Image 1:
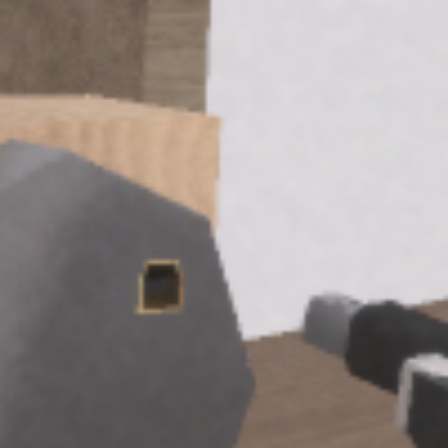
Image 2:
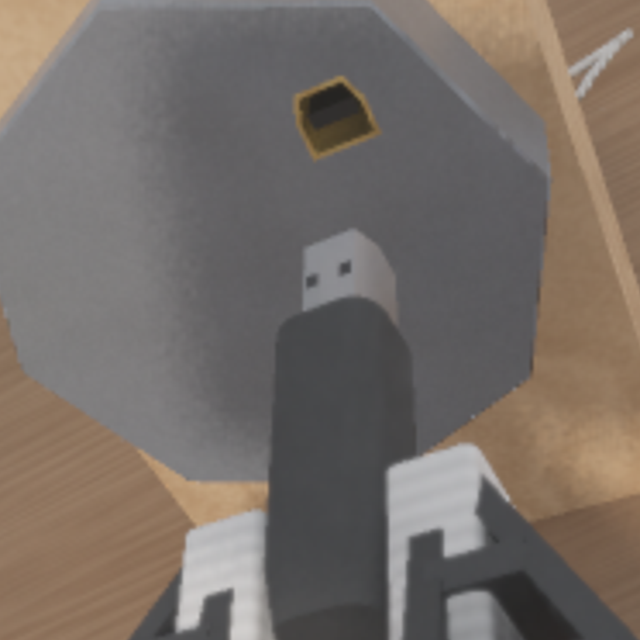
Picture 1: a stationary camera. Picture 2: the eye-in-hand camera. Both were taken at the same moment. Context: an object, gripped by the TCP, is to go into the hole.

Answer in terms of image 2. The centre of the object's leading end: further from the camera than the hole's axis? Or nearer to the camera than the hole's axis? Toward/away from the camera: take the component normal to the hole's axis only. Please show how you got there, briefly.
Image 2: tip at (345, 262), hole at (332, 117)
Image 1: tip at (321, 315), hole at (161, 286)
Let g be the gap along the axis, d the offset away from image 2's camera, and s the offset to the right in image 2
s ≈ 3.5 mm
In image 2 it looks 13.7 mm out along the axis: 0.45 g + 0.89 d - 0.02 s = 13.7
In image 1 it looks 25.8 mm out along the axis: 0.64 g - 0.24 d + 0.73 s = 25.8
Solving: g = 35.4 mm, d = -2.4 mm
Answer: nearer
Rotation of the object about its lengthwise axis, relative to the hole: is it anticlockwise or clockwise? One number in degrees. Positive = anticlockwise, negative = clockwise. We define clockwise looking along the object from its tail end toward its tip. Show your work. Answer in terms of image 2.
Across its tip, its midline runs from (310, 276) to (380, 248)
Matched to the hole, that would run from (310, 275) to (381, 249)
So it's rolled about 2° anticlockwise
Answer: 2
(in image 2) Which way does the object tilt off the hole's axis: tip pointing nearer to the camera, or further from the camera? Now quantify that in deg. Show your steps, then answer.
If it were straight, the object would be seen about 33° from end-on
It's seen about 40° from end-on
Its tail end leans 40 - 33 = 7° further from the camera, so its tip points nearer to the camera
Answer: nearer, 7°
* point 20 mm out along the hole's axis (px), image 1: (238, 304)
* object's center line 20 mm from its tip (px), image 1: (406, 352)
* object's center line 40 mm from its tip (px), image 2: (344, 588)
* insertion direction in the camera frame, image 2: [0.06, -0.71, 0.70]
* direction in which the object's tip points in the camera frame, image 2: [0.00, -0.79, 0.61]
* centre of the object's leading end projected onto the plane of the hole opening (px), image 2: (363, 102)
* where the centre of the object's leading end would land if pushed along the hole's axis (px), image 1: (181, 283)
